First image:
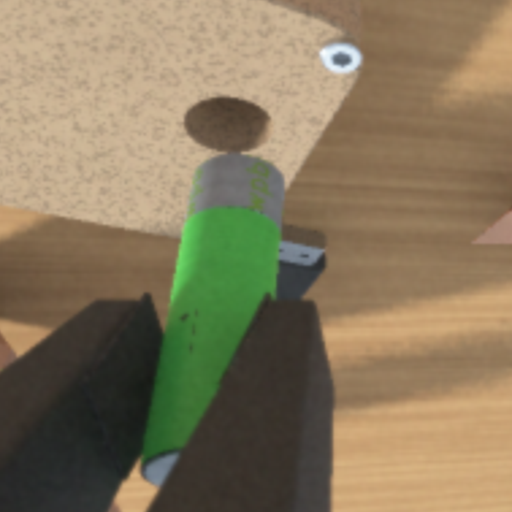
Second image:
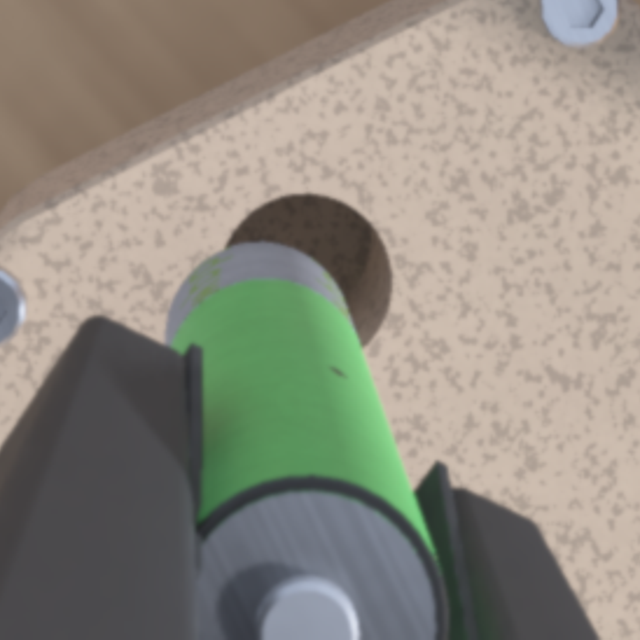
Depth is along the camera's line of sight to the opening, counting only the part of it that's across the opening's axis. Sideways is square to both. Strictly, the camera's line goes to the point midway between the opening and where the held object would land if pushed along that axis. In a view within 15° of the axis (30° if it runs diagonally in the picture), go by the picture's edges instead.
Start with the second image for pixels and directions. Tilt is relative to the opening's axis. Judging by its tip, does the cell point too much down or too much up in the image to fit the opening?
up

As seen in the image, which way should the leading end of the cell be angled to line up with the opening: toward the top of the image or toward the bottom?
bottom

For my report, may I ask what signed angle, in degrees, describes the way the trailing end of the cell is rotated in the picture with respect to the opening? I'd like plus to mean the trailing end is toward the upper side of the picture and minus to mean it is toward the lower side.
-2.2°

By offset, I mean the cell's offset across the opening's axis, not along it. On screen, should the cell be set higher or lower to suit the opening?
higher

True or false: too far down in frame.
True

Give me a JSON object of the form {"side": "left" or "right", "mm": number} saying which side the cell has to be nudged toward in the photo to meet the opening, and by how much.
{"side": "right", "mm": 4.5}

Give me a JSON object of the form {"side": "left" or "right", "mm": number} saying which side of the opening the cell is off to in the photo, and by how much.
{"side": "left", "mm": 4.5}
